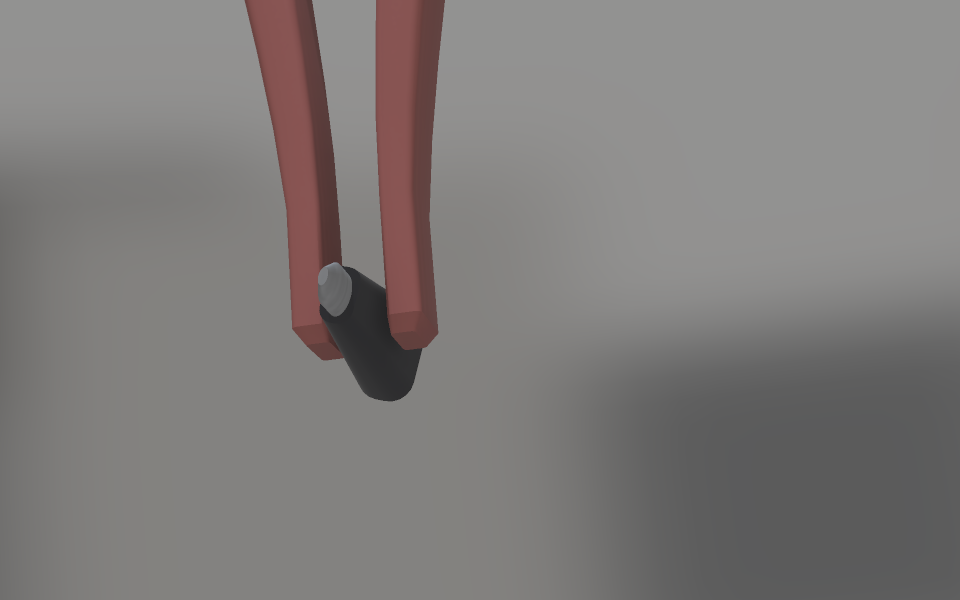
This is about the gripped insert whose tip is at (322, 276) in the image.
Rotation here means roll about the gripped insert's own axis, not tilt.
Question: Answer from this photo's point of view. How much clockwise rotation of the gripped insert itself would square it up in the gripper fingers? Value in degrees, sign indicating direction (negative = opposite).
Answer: -18
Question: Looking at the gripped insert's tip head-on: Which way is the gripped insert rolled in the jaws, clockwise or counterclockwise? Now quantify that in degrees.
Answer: Clockwise, 18 deg
